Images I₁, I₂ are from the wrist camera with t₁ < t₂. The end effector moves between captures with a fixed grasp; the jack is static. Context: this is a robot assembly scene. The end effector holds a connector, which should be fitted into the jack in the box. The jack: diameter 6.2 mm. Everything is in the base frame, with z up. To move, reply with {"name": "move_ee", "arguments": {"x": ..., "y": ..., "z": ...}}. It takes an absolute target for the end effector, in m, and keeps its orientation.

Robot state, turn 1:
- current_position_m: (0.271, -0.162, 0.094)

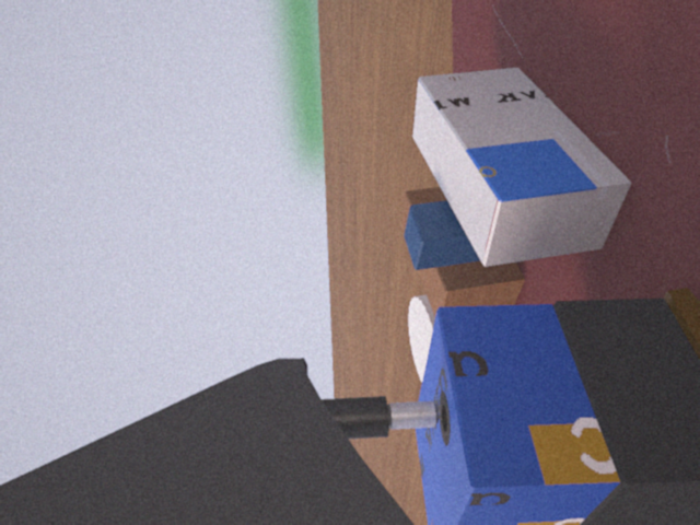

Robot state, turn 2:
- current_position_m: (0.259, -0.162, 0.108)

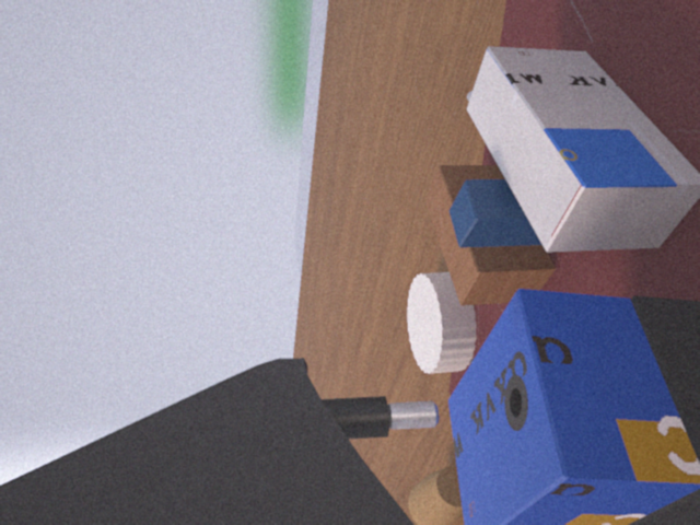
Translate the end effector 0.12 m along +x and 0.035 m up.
{"name": "move_ee", "arguments": {"x": 0.379, "y": -0.162, "z": 0.143}}
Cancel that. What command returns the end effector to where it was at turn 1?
{"name": "move_ee", "arguments": {"x": 0.271, "y": -0.162, "z": 0.094}}
